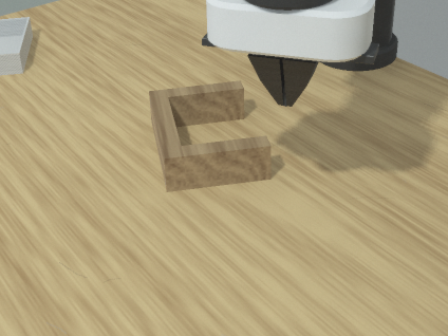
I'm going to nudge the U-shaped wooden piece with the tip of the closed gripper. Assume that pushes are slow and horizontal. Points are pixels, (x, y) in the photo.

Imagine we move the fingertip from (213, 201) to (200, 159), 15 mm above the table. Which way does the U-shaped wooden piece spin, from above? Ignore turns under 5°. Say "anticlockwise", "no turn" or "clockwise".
no turn
